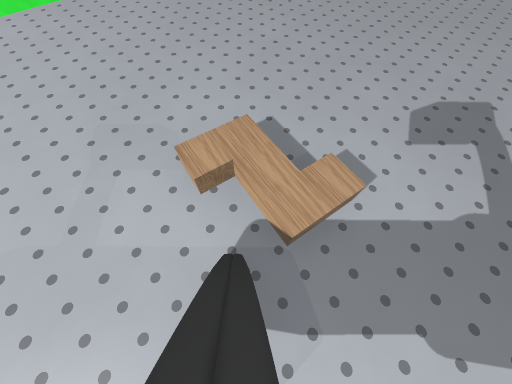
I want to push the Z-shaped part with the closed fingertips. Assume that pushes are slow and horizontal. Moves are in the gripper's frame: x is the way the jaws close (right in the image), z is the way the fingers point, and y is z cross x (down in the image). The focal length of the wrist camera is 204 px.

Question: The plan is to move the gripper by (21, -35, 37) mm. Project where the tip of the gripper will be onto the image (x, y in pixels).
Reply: (268, 177)

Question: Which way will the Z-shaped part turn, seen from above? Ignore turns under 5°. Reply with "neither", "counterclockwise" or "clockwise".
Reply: counterclockwise

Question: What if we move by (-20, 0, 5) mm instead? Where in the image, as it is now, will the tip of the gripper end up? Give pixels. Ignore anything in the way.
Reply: (197, 251)
